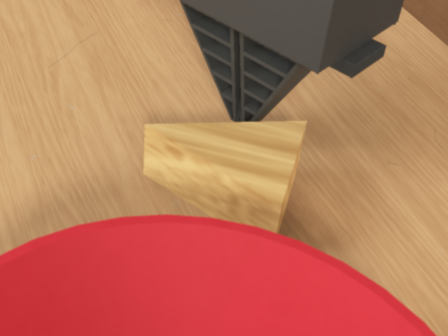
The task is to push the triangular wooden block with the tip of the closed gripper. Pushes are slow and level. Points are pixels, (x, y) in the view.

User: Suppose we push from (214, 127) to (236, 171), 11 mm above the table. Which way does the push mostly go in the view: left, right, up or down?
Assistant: down

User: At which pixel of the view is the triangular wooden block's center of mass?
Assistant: (239, 173)

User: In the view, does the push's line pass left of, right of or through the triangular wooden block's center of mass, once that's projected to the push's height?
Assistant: Through it

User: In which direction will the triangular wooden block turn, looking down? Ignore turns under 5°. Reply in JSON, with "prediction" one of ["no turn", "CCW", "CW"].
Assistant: {"prediction": "no turn"}
